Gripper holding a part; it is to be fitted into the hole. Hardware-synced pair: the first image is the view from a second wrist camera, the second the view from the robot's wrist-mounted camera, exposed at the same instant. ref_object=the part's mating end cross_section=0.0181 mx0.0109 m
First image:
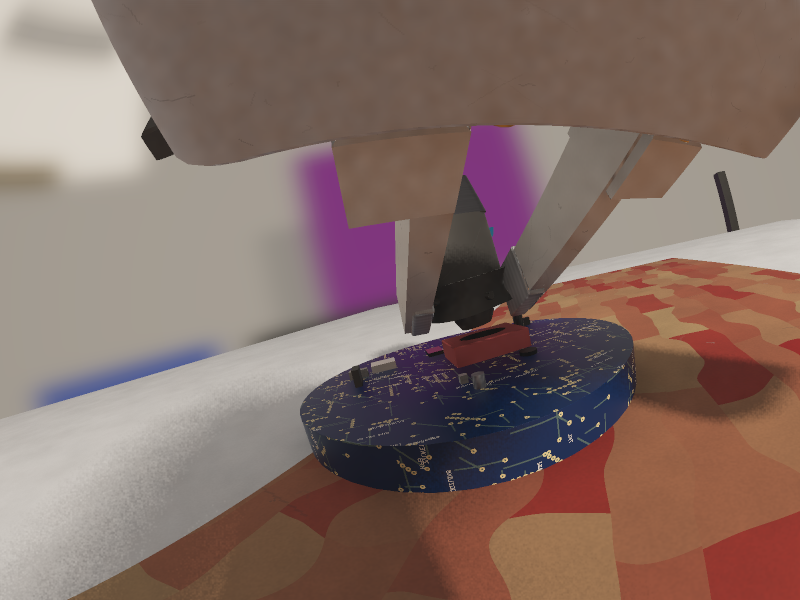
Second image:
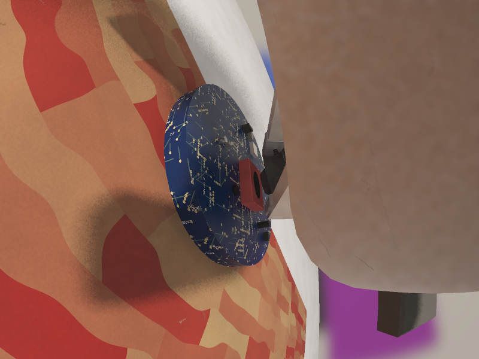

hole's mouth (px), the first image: (482, 333)
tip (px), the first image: (477, 324)
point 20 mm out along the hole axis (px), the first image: (470, 281)
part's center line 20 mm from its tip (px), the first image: (463, 273)
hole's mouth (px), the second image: (257, 184)
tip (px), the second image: (263, 183)
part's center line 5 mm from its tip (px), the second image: (270, 181)
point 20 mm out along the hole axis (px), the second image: (287, 177)
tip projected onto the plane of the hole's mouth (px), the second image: (258, 184)
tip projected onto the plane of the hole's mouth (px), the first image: (479, 333)
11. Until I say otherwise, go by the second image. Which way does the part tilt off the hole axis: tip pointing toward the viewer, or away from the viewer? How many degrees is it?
0.2° toward
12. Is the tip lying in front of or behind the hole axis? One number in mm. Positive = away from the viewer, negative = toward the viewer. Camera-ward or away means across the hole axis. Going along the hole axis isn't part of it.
2
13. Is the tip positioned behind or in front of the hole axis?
behind
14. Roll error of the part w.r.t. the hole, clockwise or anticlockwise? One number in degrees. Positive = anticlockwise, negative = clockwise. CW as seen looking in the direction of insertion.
24.2
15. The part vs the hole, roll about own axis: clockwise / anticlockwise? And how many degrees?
24.2° anticlockwise
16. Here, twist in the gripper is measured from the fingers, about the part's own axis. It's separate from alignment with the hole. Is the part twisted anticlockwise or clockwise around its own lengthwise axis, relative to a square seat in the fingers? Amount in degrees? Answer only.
24.0° anticlockwise
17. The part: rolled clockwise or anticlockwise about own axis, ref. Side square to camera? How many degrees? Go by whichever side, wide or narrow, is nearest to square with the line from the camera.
1.0° clockwise
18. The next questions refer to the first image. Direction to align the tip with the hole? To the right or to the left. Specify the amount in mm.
1 mm right
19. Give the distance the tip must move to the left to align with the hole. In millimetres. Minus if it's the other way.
-1
